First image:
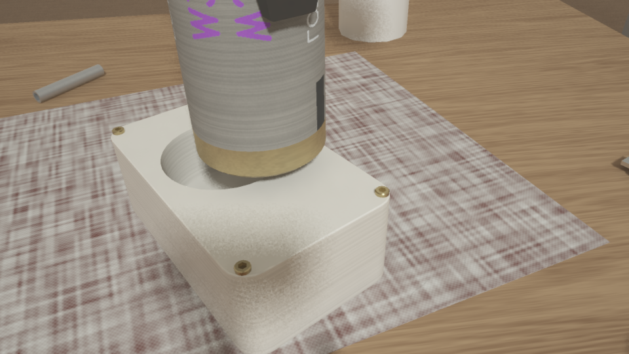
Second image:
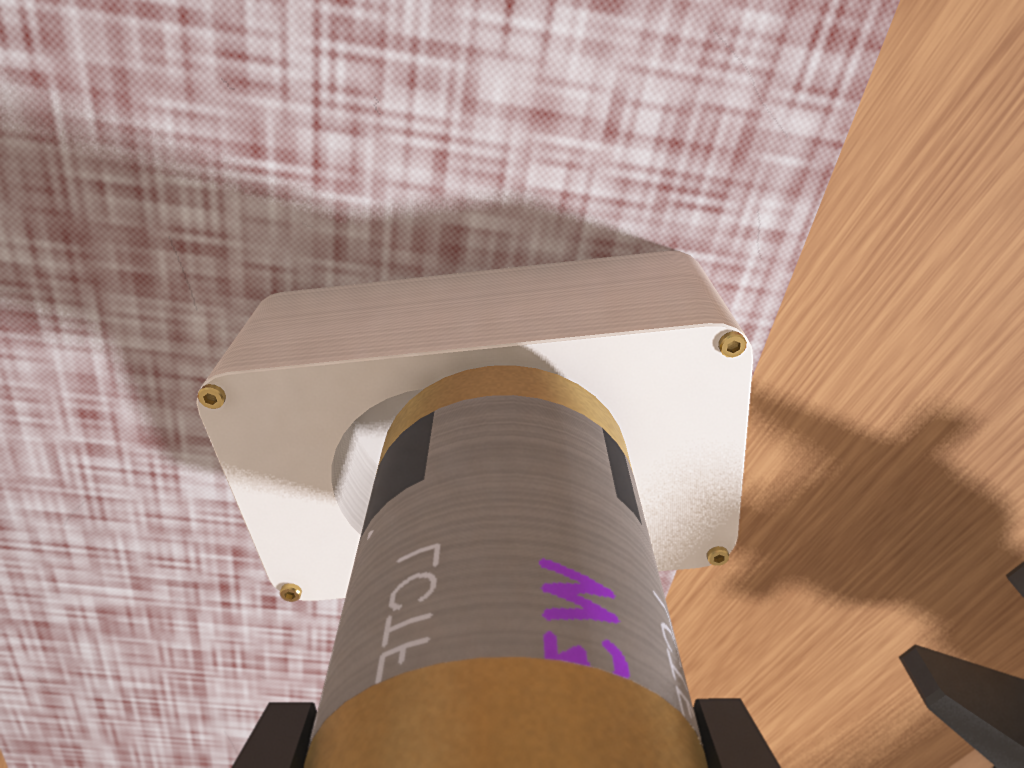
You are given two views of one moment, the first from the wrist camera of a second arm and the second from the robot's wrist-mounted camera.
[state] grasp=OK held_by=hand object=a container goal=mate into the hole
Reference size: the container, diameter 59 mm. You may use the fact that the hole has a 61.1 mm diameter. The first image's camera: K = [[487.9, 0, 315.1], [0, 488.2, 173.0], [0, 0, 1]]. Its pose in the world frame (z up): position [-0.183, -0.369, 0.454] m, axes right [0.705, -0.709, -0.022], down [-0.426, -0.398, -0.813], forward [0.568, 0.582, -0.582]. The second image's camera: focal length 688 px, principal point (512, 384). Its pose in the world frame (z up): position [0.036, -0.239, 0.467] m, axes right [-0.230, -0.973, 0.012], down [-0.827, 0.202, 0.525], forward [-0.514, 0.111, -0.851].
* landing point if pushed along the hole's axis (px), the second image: (504, 446)
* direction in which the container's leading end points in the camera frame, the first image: [0.02, 0.81, 0.58]
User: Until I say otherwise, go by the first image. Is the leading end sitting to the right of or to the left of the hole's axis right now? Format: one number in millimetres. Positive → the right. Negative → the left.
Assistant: 17.3
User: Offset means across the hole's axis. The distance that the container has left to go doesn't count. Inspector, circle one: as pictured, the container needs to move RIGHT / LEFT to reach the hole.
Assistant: Left
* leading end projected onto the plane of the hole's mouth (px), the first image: (263, 157)
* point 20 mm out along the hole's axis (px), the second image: (443, 540)
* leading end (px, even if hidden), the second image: (504, 466)
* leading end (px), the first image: (261, 142)
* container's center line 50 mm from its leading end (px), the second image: (505, 639)
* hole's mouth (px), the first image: (225, 151)
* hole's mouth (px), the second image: (448, 486)
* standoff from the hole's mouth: 8.1 mm
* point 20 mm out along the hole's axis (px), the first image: (220, 114)
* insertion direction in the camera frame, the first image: [0.02, 0.81, 0.58]
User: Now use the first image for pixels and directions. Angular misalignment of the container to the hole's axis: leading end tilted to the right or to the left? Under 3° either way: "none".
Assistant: none
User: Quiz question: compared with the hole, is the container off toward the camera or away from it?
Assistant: Toward it
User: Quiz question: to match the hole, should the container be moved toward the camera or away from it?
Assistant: Away from it
